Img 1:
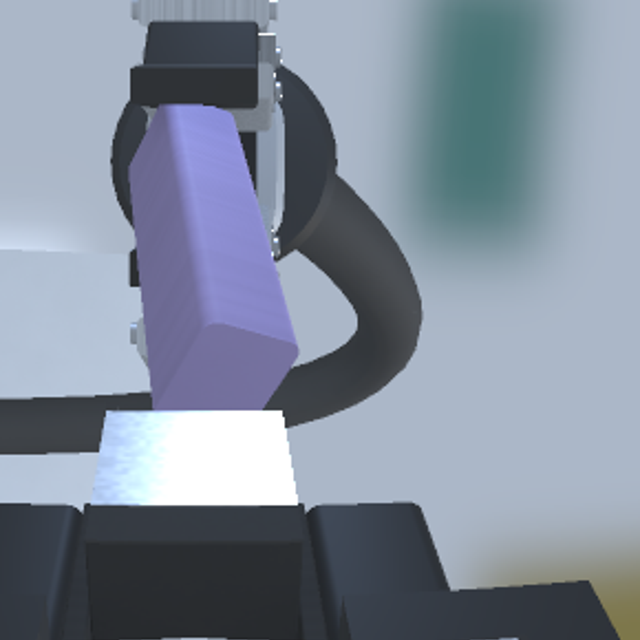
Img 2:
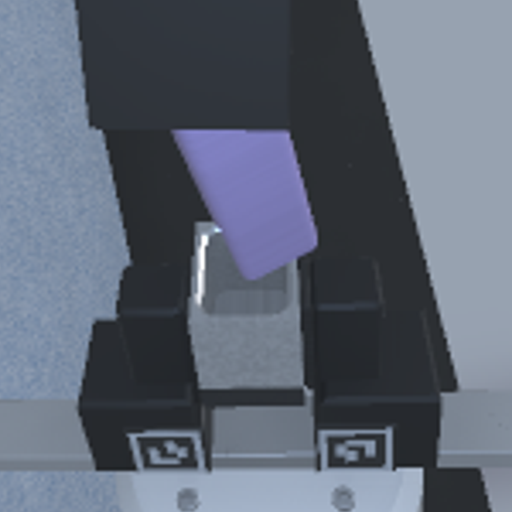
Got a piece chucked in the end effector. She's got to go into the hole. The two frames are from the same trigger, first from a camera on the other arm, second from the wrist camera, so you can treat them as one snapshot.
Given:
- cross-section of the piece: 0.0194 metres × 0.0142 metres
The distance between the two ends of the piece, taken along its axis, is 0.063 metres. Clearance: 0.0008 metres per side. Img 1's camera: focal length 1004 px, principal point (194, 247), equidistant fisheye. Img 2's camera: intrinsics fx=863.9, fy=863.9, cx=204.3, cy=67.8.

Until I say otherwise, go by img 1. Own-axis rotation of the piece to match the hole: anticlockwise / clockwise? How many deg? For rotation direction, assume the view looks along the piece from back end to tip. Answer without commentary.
23.8° clockwise
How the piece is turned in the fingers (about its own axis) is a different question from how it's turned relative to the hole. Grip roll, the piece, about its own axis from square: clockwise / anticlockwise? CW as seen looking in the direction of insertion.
anticlockwise
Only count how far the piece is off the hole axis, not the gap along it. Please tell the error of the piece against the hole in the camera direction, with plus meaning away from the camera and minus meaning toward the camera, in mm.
-6.4 mm
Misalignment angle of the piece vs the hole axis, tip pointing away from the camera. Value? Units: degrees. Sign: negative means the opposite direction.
18.3
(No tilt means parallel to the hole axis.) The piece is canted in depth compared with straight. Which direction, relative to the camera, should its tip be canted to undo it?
Toward the camera
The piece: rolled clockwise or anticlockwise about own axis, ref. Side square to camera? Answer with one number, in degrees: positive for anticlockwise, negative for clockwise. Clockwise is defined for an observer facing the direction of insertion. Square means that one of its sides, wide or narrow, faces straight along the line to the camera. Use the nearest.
33.4
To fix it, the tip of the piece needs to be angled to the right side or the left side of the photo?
It needs to be angled to the left side.
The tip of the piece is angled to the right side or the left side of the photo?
It is angled to the right side.
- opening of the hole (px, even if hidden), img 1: (194, 504)
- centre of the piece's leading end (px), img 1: (225, 384)
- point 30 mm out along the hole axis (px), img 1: (194, 392)
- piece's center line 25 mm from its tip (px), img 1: (204, 270)
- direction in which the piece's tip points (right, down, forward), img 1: [0.11, 0.59, -0.80]
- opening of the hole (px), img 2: (244, 267)
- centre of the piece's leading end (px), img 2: (259, 218)
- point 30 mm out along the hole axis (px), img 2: (230, 147)
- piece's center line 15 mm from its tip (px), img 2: (243, 175)
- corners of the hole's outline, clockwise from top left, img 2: (206, 229), (284, 226), (287, 310), (200, 313)
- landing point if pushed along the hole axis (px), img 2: (266, 293)
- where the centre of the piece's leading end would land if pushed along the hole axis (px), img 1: (229, 457)
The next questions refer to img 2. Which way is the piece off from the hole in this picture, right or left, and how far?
Right, 3.6 mm
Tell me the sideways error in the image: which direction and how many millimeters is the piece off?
Right, 3.6 mm
